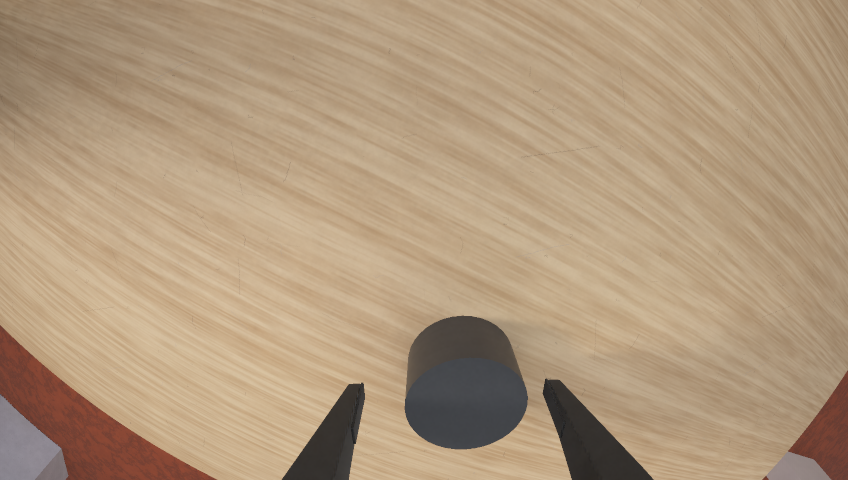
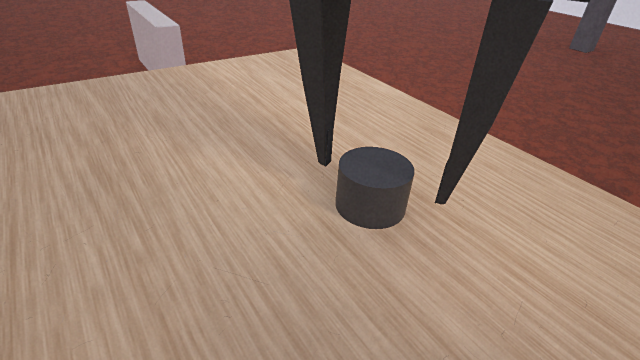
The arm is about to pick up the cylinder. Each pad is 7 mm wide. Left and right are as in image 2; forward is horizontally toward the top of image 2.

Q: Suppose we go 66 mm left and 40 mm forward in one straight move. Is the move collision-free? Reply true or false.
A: false
